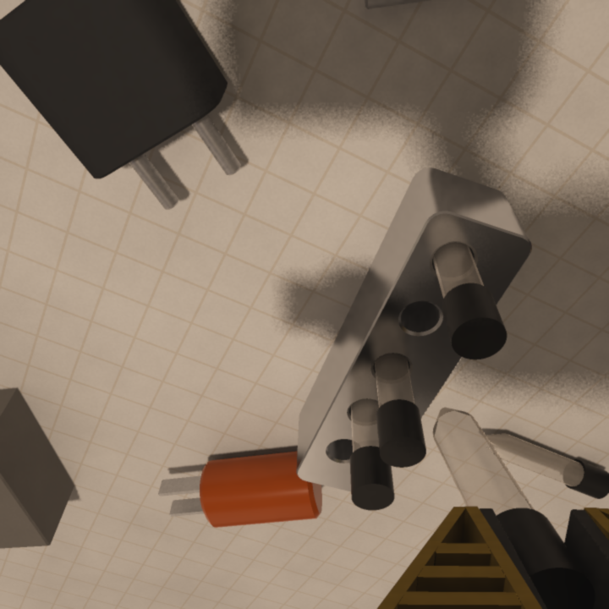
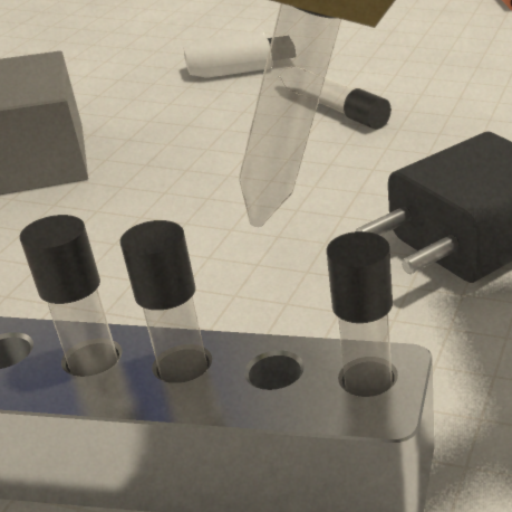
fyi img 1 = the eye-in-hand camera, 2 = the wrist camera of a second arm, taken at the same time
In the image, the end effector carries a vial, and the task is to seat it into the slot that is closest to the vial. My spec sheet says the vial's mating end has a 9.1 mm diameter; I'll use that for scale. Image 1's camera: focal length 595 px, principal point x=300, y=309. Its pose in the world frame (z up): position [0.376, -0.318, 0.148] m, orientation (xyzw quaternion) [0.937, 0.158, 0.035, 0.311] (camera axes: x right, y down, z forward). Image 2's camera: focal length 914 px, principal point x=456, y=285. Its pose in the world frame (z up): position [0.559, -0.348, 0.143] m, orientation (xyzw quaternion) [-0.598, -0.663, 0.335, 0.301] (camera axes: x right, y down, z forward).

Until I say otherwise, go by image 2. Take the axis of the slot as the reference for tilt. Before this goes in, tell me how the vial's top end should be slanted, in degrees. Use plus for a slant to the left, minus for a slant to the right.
+18.9°
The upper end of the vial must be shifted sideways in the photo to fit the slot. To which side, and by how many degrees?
Left, 18.9°
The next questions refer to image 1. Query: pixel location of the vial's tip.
x=444, y=412
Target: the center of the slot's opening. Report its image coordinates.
x=420, y=318
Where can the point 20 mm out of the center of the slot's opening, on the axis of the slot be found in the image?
x=431, y=371
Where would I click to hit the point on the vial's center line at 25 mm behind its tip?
x=482, y=479
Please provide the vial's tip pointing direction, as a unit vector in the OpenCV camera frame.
[-0.03, -0.30, 0.95]
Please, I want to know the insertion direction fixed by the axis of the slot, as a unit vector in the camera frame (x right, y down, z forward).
[0.03, -0.59, 0.80]
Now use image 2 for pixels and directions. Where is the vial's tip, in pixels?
x=256, y=223
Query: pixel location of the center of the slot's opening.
x=274, y=369
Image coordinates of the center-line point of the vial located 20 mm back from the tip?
x=282, y=121
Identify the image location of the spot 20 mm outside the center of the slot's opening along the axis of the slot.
x=261, y=286
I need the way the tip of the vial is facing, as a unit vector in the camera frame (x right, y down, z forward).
[-0.33, 0.77, 0.55]
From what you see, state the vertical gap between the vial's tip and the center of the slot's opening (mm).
33.7
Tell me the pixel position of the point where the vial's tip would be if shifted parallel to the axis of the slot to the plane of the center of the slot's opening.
x=279, y=371
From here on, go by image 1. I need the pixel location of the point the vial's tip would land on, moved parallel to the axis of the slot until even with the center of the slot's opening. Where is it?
x=423, y=316
